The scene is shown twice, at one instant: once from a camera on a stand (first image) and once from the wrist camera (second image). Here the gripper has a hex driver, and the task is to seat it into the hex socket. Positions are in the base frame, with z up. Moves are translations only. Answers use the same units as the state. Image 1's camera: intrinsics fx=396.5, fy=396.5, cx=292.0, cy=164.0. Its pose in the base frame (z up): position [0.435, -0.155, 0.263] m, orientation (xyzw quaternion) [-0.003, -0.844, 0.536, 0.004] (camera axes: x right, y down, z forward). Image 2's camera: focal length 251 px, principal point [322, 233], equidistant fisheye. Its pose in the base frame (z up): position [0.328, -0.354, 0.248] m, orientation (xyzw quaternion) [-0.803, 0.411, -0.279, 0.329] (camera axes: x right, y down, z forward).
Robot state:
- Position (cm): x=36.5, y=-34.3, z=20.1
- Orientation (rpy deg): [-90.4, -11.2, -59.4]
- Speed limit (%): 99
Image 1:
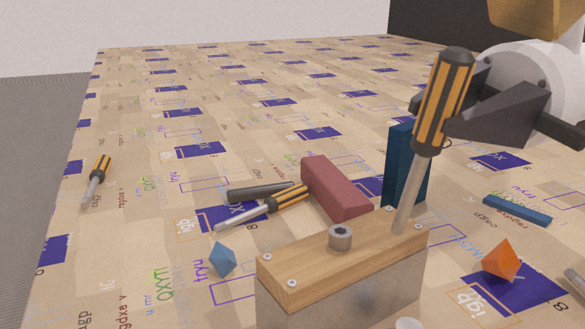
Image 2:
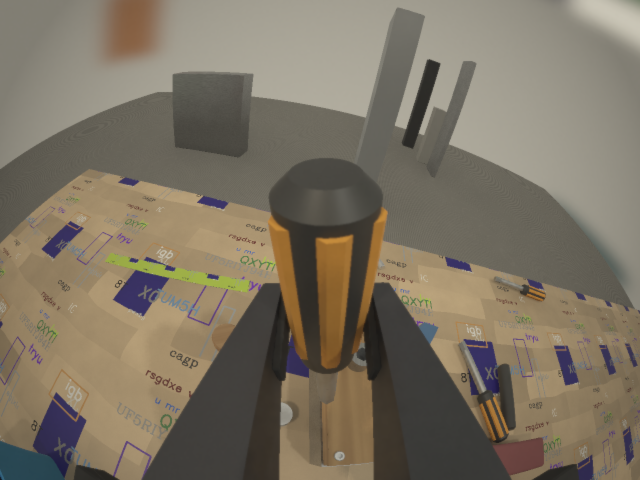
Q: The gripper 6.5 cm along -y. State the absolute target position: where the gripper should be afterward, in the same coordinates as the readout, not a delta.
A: x=36.5, y=-40.8, z=20.1

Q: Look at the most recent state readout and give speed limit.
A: 99%

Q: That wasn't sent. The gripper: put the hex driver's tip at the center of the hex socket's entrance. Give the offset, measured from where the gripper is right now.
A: x=3.4, y=-0.5, z=-0.2
